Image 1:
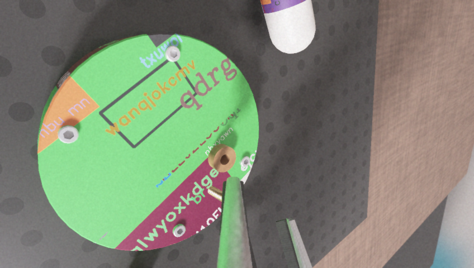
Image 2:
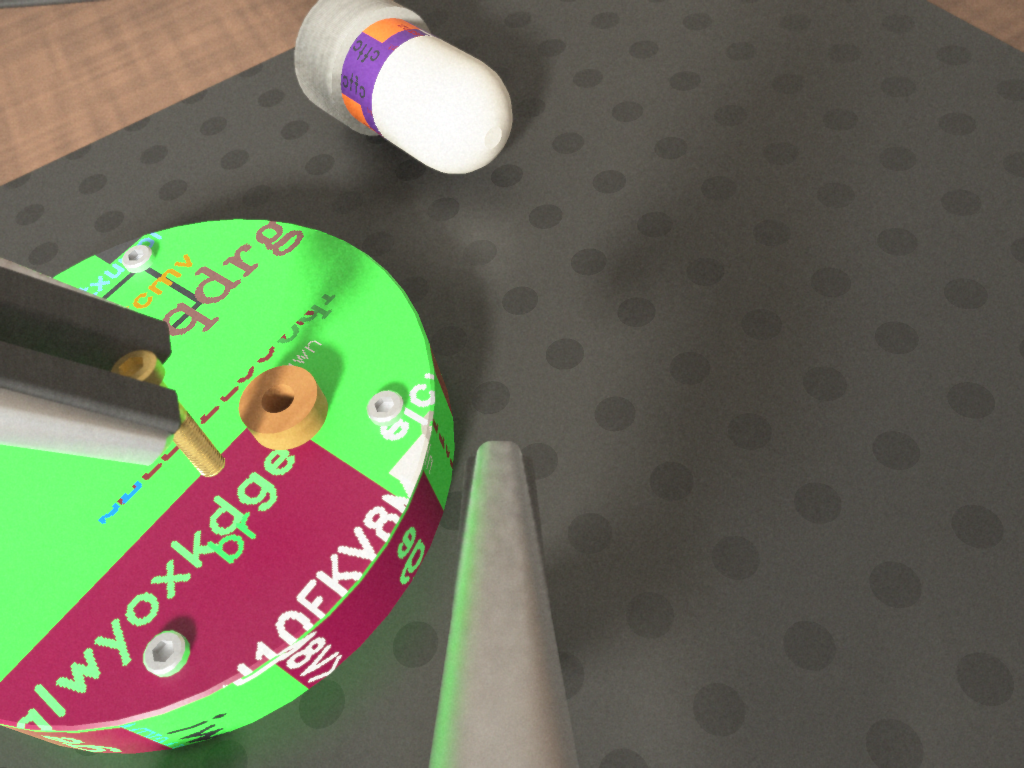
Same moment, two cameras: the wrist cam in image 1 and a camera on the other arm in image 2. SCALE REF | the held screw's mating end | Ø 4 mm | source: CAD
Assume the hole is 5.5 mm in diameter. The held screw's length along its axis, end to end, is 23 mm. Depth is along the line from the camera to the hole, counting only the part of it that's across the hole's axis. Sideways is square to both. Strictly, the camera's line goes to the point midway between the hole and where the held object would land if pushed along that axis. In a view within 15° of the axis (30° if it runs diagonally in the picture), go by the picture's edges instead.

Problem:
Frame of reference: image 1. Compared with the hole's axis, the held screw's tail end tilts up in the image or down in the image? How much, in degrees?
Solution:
Up, 4°
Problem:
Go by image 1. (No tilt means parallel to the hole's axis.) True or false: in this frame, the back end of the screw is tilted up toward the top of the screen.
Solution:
True
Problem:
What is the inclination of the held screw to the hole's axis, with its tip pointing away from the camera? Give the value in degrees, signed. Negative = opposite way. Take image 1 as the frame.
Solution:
4
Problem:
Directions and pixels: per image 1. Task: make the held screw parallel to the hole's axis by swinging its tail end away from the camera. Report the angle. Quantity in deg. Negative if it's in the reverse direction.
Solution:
4
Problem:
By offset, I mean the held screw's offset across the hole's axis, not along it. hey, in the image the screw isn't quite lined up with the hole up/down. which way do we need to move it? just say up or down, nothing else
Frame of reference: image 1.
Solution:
up
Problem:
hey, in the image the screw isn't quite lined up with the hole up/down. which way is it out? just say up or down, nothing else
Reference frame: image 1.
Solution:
down
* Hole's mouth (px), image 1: (225, 159)
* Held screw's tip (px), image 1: (211, 189)
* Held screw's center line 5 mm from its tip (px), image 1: (216, 193)
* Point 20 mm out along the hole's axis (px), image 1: (250, 174)
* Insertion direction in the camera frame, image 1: [-0.58, -0.24, 0.77]
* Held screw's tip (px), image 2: (212, 466)
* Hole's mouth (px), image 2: (277, 398)
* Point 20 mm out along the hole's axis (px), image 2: (224, 321)
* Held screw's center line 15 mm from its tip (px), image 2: (161, 403)
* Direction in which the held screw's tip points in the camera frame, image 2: [0.19, 0.63, 0.75]
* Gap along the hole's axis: 4.2 mm
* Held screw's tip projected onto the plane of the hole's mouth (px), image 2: (224, 479)
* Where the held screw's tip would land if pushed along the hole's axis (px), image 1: (206, 186)
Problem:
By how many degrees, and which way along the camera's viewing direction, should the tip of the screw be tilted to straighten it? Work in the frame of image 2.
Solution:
6° away from the camera
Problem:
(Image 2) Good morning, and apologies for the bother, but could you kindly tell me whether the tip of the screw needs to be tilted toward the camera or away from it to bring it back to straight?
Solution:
Away
